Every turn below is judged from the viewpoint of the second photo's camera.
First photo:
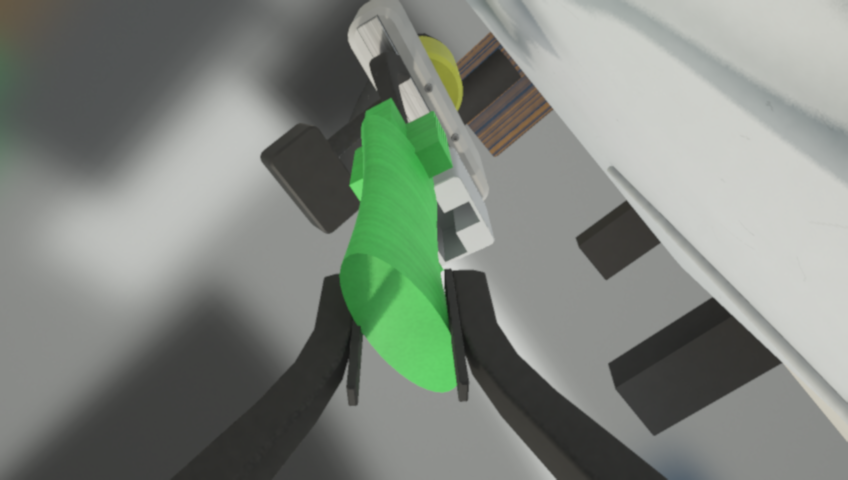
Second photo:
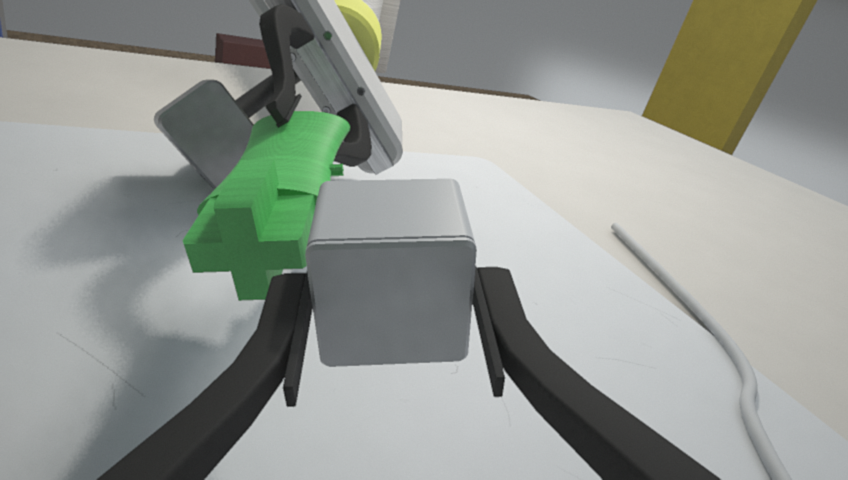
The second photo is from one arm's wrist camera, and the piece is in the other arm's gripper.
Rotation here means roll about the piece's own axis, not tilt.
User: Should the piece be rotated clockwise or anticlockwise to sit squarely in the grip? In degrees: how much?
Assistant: 27° anticlockwise
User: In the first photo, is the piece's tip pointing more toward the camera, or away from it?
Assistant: away
